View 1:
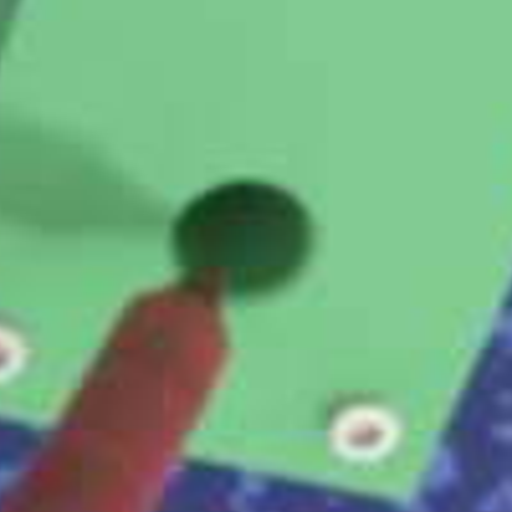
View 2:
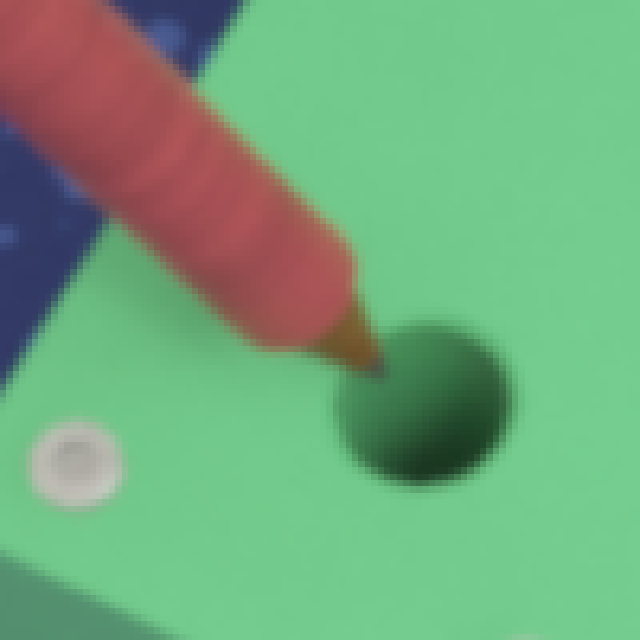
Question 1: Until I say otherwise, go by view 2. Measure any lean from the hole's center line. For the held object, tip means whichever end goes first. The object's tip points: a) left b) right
b
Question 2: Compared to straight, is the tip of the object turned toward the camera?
Yes
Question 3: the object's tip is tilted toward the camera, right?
yes
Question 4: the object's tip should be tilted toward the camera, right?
no
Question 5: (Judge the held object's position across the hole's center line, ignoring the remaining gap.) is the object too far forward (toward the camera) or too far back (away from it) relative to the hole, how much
too far back, 1 mm
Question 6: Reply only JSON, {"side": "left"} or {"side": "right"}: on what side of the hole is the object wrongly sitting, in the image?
{"side": "left"}
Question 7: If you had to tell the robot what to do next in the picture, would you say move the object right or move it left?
I'd say move it right.
